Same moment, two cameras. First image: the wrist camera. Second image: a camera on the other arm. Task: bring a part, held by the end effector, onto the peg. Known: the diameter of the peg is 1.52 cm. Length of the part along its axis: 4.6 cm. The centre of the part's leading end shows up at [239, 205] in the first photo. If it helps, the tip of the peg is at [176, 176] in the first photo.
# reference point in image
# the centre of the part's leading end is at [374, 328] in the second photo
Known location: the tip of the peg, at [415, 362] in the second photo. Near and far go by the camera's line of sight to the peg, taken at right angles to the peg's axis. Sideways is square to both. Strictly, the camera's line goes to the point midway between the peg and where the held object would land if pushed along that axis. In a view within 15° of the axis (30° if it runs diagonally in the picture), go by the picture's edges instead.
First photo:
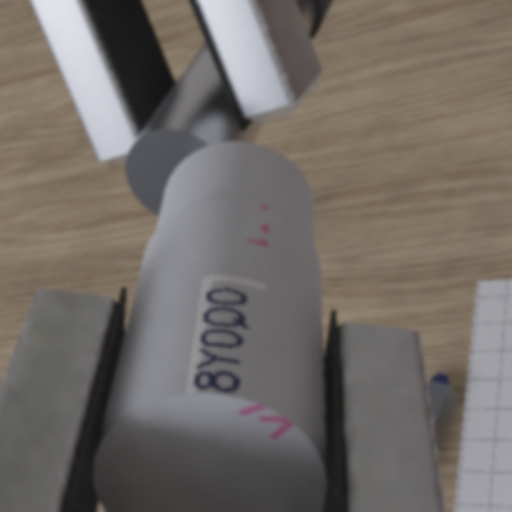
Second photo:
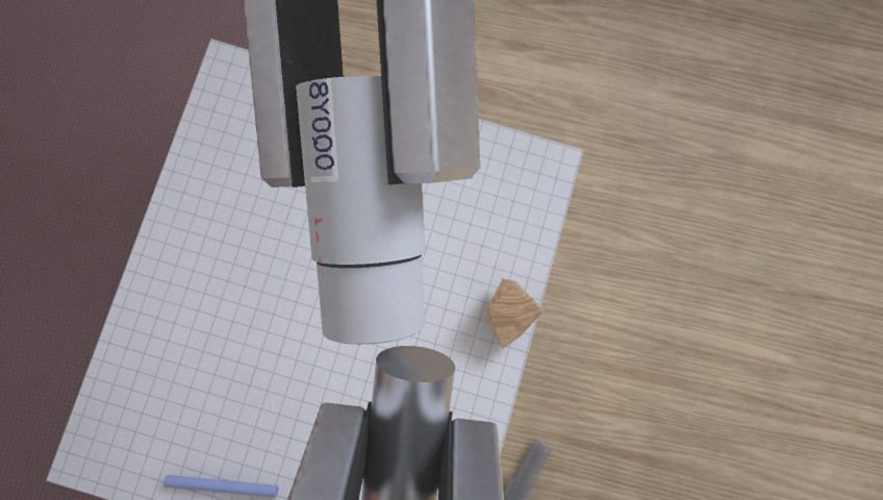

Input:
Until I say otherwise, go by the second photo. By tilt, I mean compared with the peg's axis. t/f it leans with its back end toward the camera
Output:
false
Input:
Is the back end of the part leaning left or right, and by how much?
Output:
Left, 9.8°
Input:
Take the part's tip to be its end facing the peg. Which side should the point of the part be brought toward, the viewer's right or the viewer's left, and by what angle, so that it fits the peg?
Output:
The viewer's left, 9.8°
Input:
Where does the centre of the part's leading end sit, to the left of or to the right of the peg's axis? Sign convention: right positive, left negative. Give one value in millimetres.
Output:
-9
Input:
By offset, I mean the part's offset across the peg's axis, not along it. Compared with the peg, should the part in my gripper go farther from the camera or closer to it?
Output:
It should go closer to the camera.
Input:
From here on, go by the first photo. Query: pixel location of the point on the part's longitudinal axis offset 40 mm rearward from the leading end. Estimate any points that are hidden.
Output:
[214, 433]
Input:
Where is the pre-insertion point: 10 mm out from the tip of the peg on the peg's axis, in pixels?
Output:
[152, 216]
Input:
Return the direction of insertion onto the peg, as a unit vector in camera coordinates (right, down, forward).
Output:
[0.25, -0.40, 0.88]
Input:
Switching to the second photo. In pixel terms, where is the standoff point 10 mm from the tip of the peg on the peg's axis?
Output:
[421, 313]
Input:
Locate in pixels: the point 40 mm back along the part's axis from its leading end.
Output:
[359, 119]
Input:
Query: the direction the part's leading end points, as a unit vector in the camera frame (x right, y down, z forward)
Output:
[0.05, 0.99, 0.15]
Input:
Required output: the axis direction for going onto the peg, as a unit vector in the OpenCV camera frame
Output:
[-0.12, 0.96, 0.24]
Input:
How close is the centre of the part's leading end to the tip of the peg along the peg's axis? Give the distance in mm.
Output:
4 mm
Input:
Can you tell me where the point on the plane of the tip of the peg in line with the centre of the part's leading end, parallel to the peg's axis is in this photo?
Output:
[372, 346]
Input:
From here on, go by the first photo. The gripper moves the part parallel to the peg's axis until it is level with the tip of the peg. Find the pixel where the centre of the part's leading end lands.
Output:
[246, 189]
